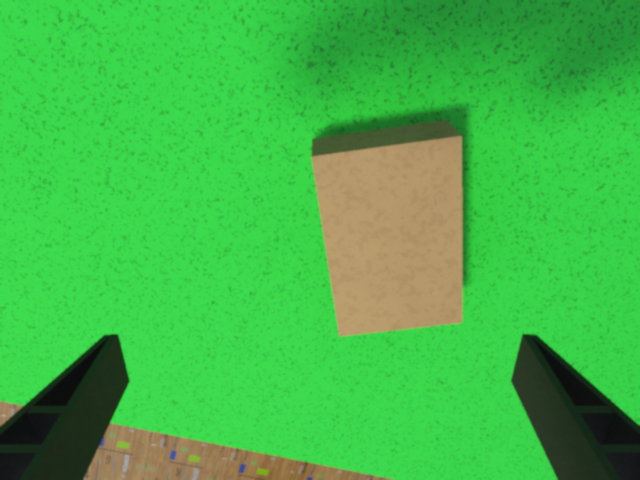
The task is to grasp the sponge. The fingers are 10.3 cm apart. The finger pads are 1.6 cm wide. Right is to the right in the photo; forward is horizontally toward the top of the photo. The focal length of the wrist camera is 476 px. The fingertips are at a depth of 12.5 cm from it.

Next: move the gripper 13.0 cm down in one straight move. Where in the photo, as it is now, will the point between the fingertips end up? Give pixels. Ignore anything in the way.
(320, 181)

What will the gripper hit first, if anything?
The sponge

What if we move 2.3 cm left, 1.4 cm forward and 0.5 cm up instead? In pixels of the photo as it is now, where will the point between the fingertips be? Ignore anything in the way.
(224, 328)

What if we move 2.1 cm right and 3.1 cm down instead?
(386, 291)
